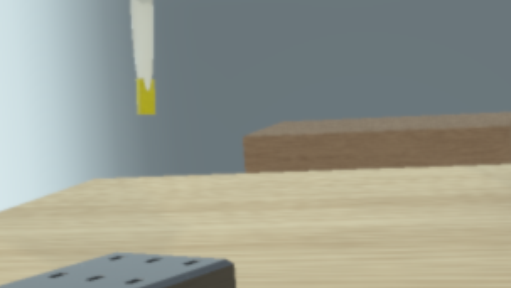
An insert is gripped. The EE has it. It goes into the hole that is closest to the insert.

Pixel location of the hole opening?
[153, 260]
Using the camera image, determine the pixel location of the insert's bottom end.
[145, 114]
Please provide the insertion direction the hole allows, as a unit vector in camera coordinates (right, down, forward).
[0.06, 0.98, 0.19]
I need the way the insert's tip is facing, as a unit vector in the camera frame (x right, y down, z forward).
[0.02, 0.99, 0.10]
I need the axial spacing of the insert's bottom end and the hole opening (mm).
40.3 mm
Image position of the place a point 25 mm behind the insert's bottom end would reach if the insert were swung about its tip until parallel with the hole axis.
[137, 19]
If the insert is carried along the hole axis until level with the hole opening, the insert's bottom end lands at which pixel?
[159, 262]
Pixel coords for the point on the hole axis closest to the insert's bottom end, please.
[139, 114]
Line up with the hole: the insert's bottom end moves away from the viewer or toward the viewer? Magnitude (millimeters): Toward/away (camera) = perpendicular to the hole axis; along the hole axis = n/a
Can't tell exactly from this view: probably between 3.0 mm toward and 8.0 mm away. A closer look or another angle would help.
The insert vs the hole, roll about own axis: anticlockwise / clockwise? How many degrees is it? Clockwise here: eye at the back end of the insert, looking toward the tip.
Hard to tell from this view: somewhere between 32° clockwise and 8° anticlockwise. I'd look again from closer, or from another side.
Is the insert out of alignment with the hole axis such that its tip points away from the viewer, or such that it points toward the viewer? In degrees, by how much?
Toward, 4°
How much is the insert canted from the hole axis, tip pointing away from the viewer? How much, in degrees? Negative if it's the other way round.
-4
